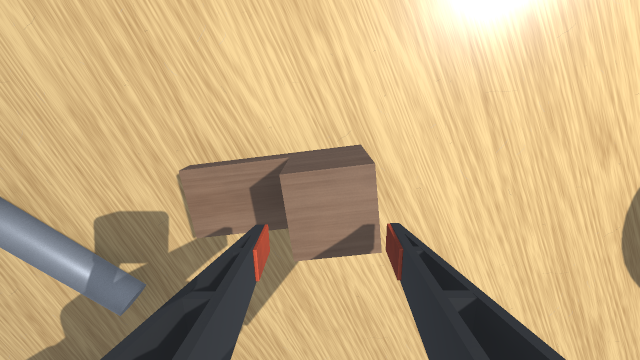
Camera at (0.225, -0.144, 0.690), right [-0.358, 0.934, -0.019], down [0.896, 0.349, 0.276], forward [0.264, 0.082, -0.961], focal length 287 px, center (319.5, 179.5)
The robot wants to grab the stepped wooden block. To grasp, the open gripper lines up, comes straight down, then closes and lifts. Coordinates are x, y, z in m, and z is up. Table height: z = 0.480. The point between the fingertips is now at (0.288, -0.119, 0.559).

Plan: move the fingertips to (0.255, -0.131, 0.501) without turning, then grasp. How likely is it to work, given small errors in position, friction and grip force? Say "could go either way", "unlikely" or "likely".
likely

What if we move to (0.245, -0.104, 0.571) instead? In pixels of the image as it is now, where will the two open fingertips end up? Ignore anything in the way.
(328, 178) and (467, 176)

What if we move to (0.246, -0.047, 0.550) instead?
(429, 206) and (545, 205)
